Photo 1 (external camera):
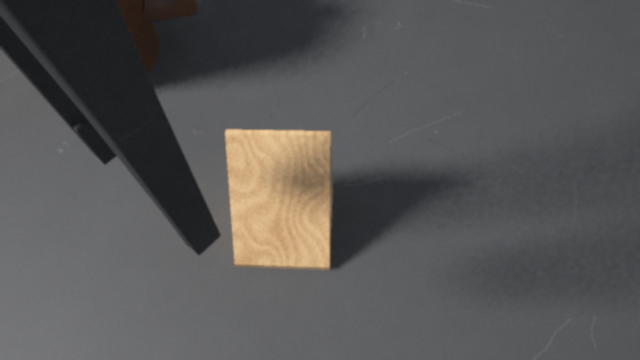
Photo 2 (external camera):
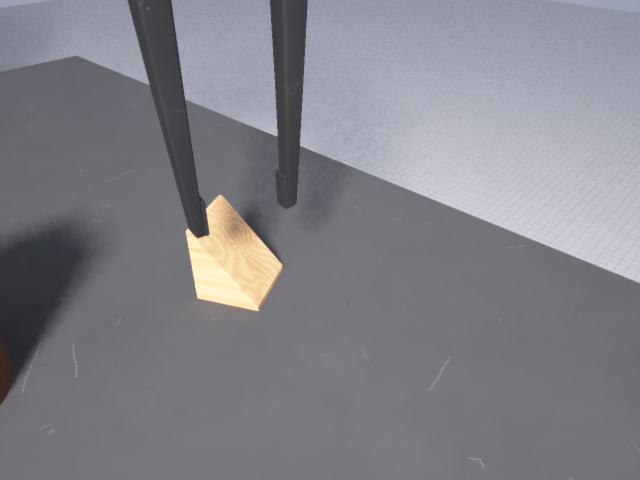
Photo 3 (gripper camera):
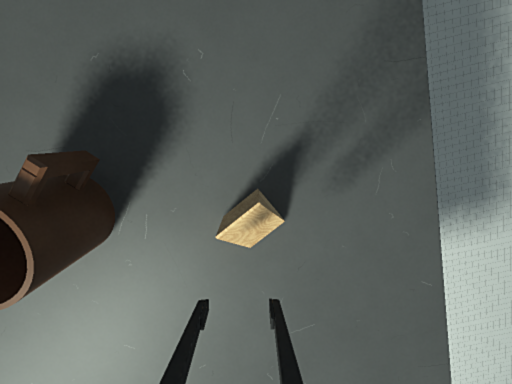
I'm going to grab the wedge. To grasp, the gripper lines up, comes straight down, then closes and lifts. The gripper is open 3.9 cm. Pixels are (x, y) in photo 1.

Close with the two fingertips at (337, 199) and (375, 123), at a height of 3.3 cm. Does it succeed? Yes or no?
No
